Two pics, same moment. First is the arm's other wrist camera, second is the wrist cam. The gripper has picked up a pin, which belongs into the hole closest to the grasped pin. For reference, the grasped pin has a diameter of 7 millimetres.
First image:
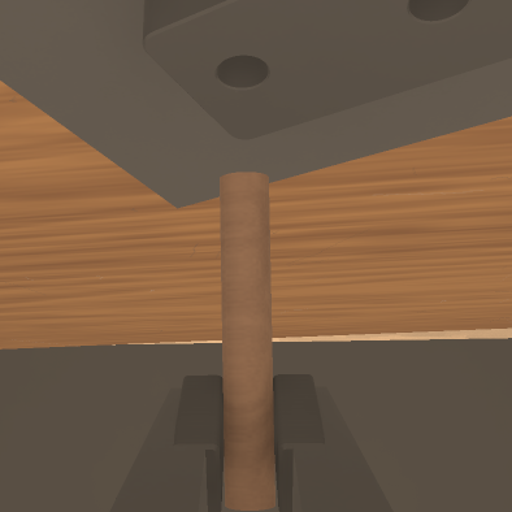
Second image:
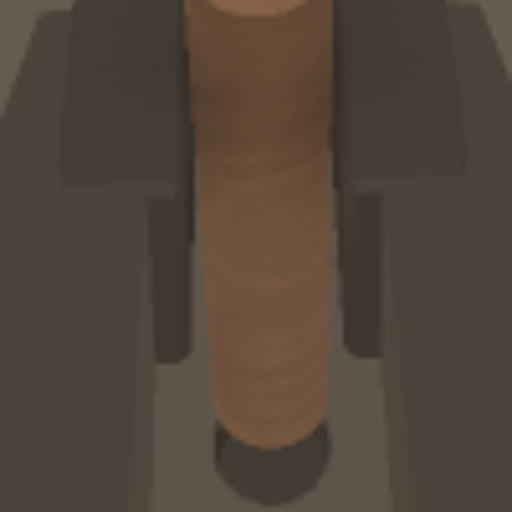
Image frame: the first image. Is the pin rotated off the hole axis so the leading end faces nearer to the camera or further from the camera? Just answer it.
Nearer
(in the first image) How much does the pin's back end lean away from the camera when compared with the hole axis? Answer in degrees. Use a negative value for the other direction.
15.4
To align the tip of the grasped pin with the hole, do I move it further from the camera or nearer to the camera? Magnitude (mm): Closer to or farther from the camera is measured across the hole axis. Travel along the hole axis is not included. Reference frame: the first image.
0 mm
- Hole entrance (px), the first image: (242, 73)
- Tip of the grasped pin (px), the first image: (244, 178)
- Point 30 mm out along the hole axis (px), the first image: (245, 259)
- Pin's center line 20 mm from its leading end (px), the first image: (246, 319)
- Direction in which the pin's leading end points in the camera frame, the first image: [-0.02, -1.00, 0.06]
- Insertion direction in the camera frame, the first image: [0.00, -0.95, 0.32]
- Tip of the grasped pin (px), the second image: (270, 394)
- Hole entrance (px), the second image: (271, 444)
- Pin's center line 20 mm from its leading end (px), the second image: (265, 230)
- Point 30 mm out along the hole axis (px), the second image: (269, 354)
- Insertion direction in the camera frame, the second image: [-0.01, 0.31, 0.95]
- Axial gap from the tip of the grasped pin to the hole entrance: 18 mm
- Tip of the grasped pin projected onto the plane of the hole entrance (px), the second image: (271, 444)
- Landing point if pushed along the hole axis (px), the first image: (242, 73)
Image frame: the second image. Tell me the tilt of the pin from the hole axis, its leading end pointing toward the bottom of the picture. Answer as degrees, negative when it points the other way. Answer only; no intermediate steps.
15.3
